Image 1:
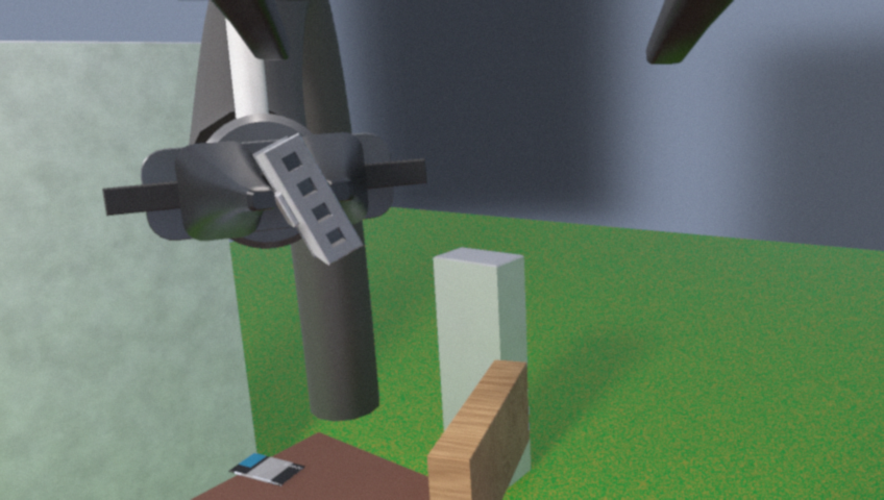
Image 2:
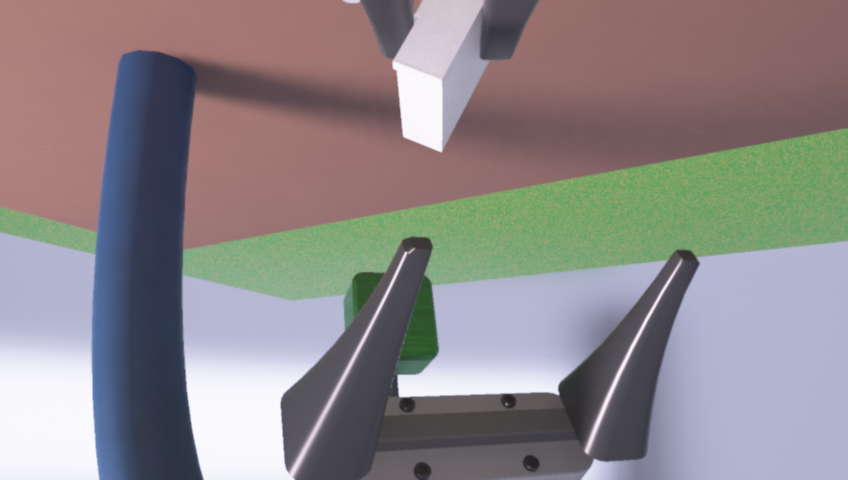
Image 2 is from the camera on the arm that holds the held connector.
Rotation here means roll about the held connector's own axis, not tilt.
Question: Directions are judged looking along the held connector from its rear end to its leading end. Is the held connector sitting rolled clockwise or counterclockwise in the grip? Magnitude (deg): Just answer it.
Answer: Clockwise, 24°
